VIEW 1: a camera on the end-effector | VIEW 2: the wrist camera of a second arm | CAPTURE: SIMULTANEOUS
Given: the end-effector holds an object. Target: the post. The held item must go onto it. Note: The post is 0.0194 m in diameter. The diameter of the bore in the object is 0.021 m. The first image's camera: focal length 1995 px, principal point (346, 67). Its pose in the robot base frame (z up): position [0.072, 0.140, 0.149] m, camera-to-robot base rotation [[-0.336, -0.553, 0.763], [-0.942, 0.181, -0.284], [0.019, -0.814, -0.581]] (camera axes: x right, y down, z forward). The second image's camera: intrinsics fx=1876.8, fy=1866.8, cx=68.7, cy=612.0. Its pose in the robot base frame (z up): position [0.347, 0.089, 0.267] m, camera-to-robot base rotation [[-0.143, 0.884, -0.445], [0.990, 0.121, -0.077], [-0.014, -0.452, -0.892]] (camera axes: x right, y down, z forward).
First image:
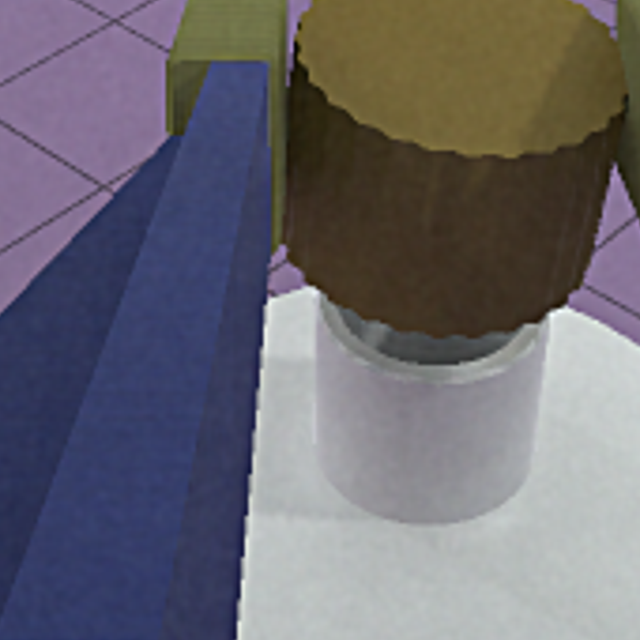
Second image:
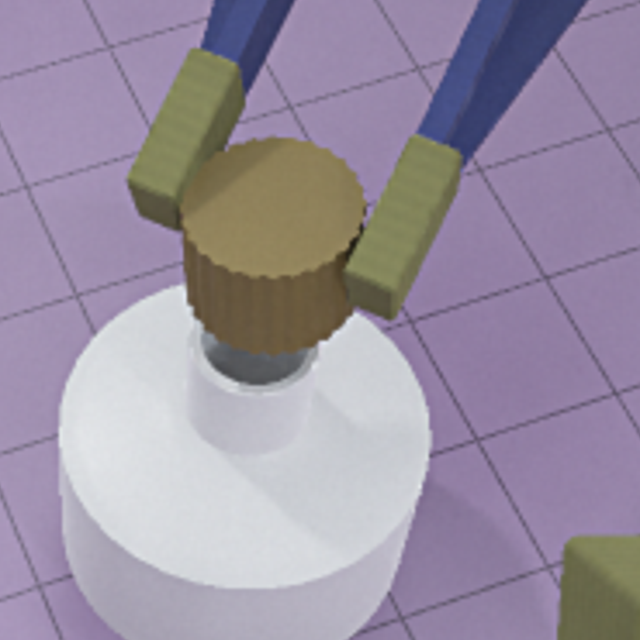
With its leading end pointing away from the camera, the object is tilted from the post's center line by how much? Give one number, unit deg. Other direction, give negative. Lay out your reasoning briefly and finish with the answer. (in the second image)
If it were straight, the object would be seen about 37° from end-on
It's seen about 39° from end-on
Its top leans 39 - 37 = 2° away from the camera, so its leading end points towards the camera
Answer: -2
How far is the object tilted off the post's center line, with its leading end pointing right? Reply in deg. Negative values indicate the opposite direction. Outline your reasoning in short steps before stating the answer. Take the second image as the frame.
Leading end at (272, 285)
10 mm back along its center line: (272, 239)
If it were straight, that would be at (278, 241)
The difference has a component of 6.2 px left
At about 7.27 px/mm, that's 6.2 / 7.27 = 0.9 mm
Its top leans asin(0.9 / 10) = 5° that way, so its leading end points right
Answer: +5
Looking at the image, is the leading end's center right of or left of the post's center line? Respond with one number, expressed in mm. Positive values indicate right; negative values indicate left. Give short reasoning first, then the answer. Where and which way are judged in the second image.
Leading end at (272, 285), post at (255, 340)
Gap along the axis ≈ 10.0 mm
Pushed straight on, it lands at (267, 326)
Its miss has a component of 10.1 px right
Scale that way ≈ 6.82 px/mm
Offset = 10.1 / 6.82 = 1.5 mm
Answer: +1.5
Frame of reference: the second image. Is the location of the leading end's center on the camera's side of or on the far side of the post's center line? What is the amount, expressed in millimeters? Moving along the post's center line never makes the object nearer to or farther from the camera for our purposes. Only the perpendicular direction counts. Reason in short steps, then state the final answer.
The second image: leading end at (272, 285), post at (255, 340)
The first image: leading end at (433, 228), post at (432, 298)
Let g be the gap along the axis, d the offset away from the second image's camera, and s the offset to the right in the second image
s ≈ 1.5 mm
In the second image it looks 8.1 mm out along the axis: 0.58 g + 0.81 d = 8.1
In the first image it looks 5.4 mm out along the axis: 0.74 g - 0.61 d - 0.27 s = 5.4
Solving: g = 10.1 mm, d = 2.8 mm
Answer: 2.8 mm to the far side
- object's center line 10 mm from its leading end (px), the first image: (450, 127)
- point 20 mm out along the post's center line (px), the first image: (444, 103)
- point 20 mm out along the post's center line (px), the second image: (266, 256)
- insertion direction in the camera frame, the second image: [0.01, 0.45, 0.89]
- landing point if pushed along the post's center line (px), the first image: (427, 323)
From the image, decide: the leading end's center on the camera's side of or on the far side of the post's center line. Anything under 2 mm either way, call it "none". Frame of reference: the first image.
camera's side
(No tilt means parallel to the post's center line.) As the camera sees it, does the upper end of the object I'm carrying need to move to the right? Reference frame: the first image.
No
